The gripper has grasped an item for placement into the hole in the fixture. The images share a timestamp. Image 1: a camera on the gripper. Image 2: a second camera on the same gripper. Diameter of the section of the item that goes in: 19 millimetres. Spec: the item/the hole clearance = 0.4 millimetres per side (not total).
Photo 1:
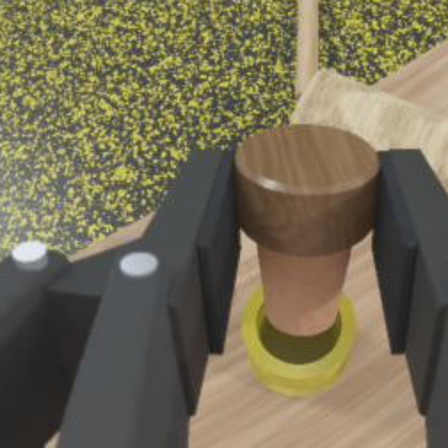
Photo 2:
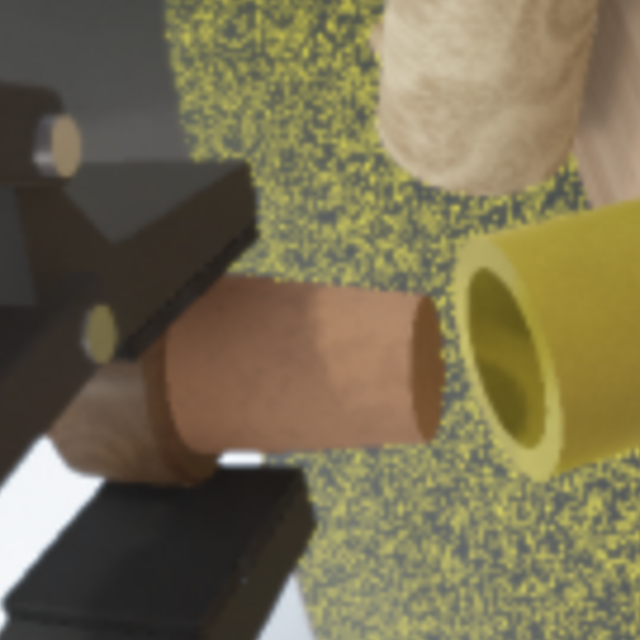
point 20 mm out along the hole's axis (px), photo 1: (299, 306)
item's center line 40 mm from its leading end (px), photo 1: (307, 153)
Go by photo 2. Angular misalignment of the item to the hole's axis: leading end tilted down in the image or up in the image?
down
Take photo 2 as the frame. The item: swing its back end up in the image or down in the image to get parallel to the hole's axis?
down
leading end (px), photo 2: (428, 368)
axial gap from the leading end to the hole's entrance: 8.1 mm
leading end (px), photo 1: (301, 311)
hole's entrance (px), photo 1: (298, 324)
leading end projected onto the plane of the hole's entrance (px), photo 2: (498, 350)
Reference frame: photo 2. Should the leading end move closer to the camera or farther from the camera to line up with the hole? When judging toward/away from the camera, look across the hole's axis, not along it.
closer
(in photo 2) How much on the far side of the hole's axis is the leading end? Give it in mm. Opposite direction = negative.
1.1
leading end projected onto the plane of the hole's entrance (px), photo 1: (301, 318)
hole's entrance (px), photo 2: (504, 359)
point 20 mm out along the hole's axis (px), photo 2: (326, 406)
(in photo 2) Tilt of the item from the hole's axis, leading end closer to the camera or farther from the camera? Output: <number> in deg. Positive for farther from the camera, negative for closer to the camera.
-31.1
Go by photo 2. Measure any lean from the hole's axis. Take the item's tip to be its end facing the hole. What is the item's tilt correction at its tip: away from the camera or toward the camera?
The tip needs 31.1° away from the camera.
